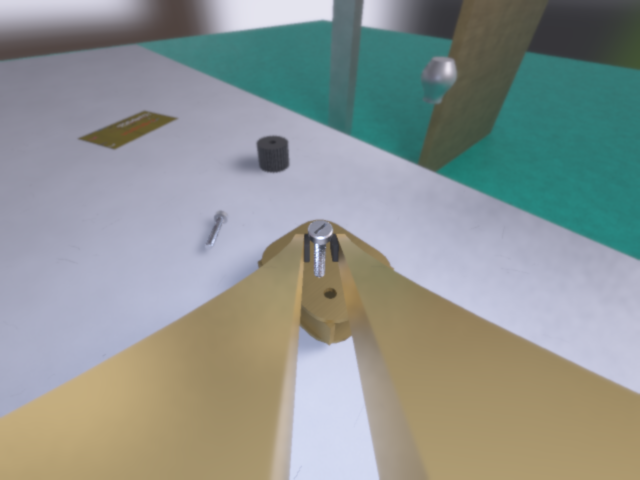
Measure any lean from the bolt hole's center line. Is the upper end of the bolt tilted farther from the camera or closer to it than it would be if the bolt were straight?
closer
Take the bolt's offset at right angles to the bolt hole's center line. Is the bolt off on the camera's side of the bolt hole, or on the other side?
the other side
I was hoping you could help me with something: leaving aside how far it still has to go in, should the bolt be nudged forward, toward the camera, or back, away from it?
forward
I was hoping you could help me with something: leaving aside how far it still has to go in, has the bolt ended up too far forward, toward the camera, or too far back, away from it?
back
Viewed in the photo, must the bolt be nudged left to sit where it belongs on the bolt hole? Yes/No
No
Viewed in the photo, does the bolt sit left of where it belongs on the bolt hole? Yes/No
Yes
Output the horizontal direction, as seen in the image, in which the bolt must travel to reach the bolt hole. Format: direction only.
right
